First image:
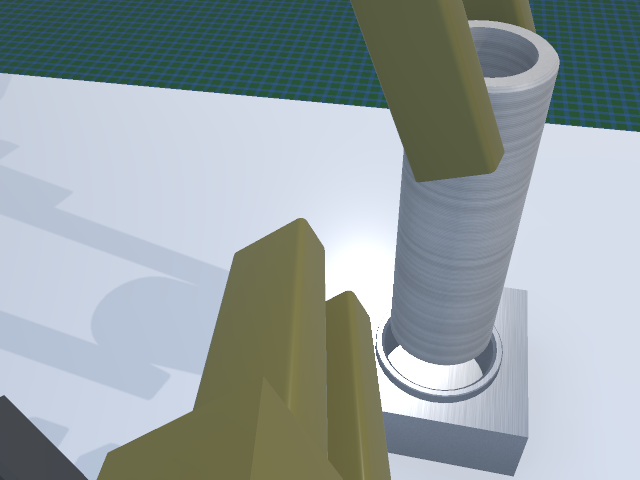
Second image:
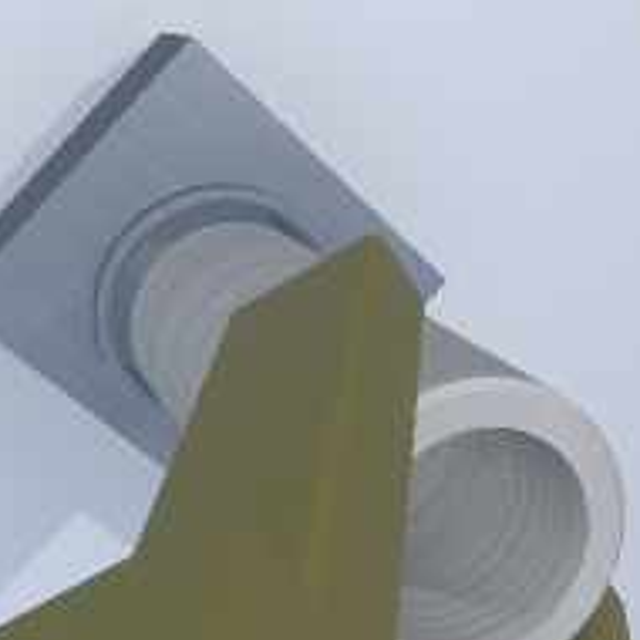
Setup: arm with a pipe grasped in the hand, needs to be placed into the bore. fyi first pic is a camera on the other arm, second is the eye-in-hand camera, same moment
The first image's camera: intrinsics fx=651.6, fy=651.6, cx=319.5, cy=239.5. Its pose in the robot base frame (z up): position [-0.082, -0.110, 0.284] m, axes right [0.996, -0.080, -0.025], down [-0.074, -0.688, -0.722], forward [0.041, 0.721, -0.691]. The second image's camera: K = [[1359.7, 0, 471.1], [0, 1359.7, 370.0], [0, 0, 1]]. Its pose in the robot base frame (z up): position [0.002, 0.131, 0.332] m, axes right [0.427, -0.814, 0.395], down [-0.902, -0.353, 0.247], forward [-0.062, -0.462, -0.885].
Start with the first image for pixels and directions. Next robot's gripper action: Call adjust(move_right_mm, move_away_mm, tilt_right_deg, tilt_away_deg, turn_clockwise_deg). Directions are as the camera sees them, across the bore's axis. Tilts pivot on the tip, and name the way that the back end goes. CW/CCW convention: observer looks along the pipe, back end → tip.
adjust(0.4, -1.0, 0, 0, 0)
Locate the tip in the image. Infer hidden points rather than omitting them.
(440,323)
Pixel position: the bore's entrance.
(438,342)
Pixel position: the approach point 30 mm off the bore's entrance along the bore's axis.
(446,293)
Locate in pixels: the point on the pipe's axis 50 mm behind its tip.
(455,232)
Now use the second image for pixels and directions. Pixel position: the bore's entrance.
(227,315)
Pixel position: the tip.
(234,324)
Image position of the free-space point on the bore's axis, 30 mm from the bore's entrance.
(266,350)
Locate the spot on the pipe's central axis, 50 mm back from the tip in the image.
(310,392)
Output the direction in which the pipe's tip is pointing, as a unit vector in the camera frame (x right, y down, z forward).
[-0.39, -0.25, 0.88]
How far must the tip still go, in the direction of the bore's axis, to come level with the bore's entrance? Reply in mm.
10.3 mm
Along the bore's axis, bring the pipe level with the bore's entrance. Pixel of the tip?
(222,313)
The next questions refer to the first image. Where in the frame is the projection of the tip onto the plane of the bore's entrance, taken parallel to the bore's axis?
(437,339)
